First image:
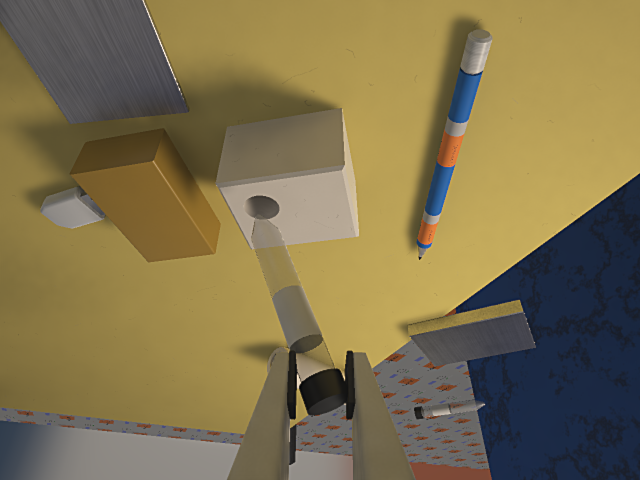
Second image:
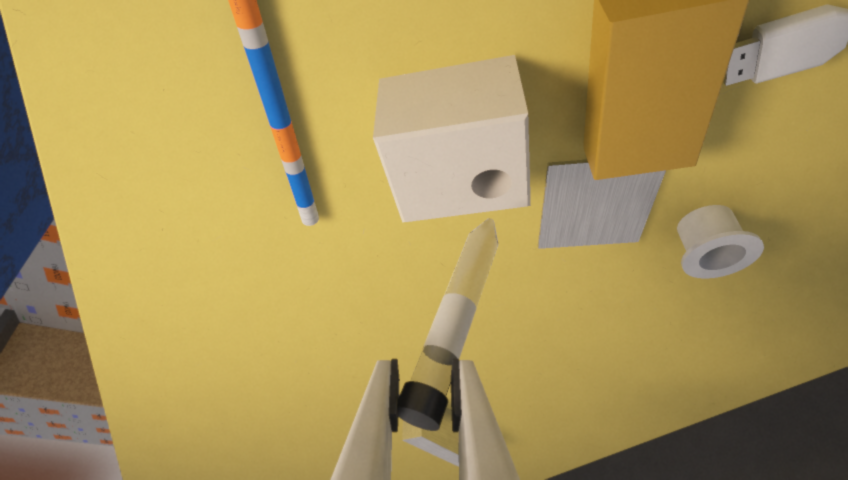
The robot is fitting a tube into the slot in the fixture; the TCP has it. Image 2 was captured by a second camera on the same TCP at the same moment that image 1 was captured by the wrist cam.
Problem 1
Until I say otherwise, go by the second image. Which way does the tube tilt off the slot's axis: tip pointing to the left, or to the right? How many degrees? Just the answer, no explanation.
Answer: 20° right

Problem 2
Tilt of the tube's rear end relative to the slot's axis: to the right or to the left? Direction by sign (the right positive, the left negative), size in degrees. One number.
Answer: -20

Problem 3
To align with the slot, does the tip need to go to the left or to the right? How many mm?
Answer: 1.8 mm right

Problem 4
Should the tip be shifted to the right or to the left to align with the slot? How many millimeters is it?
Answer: 1.8 mm right

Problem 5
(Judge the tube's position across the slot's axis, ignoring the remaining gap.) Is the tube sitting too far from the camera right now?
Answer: Yes

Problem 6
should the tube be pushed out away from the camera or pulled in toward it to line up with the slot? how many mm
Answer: pulled in toward the camera, 6.6 mm
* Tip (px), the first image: (258, 216)
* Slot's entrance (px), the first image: (261, 207)
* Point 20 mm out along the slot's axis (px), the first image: (257, 249)
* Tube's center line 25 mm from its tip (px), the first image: (279, 271)
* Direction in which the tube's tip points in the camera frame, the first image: [-0.35, -0.74, 0.58]
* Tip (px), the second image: (490, 220)
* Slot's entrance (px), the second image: (491, 184)
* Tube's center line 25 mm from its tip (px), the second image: (468, 278)
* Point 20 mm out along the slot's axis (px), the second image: (497, 229)
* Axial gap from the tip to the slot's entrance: 10.5 mm
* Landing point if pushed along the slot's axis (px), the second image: (487, 198)
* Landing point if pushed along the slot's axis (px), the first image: (261, 195)
